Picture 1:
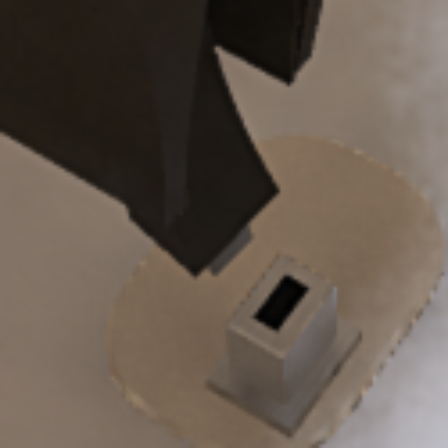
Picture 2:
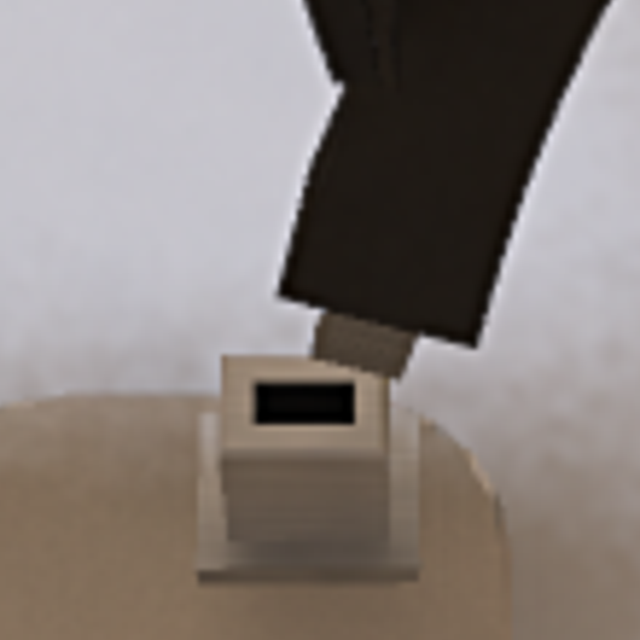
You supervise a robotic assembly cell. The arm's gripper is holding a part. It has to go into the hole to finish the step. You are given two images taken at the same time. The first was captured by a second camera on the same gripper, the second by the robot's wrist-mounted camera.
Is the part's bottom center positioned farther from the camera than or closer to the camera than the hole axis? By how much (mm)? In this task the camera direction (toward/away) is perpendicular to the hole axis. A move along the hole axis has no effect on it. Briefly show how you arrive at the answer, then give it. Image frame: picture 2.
Picture 2: bottom at (358, 352), hole at (304, 402)
Picture 1: bottom at (226, 250), hole at (281, 302)
Let g be the gap along the axis, d the offset away from picture 2's camera, and s the offset to the right in picture 2
s ≈ 3.3 mm
In picture 2 it looks 2.6 mm out along the axis: 0.47 g + 0.88 d - 0.02 s = 2.6
In picture 1 it looks 5.3 mm out along the axis: 0.46 g - 0.48 d - 0.74 s = 5.3
Solving: g = 12.8 mm, d = -3.8 mm
Final answer: closer, 3.8 mm
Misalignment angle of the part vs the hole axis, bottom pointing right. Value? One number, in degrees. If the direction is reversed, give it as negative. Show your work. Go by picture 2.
Bottom at (358, 352)
30 mm back along its center line: (460, 66)
If it were straight, that would be at (348, 49)
The difference has a component of 110.8 px right
At about 21.0 px/mm, that's 110.8 / 21.0 = 5.3 mm
Its rear end leans asin(5.3 / 30) = 10° that way, so its bottom points left
Final answer: -10
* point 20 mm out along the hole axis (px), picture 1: (276, 203)
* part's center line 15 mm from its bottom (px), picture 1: (197, 189)
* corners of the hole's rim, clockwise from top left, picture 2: (253, 380), (354, 379), (354, 424), (252, 424)
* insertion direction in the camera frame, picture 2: [-0.11, 0.50, 0.86]
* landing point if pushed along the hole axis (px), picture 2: (361, 454)
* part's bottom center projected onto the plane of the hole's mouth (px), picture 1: (232, 311)
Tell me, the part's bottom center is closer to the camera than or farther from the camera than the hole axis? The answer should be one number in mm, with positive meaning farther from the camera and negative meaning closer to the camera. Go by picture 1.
-0.5
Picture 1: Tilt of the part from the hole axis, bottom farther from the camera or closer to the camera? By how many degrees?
farther, 7°
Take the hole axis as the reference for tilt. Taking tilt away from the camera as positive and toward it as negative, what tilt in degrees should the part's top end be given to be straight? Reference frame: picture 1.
+7°
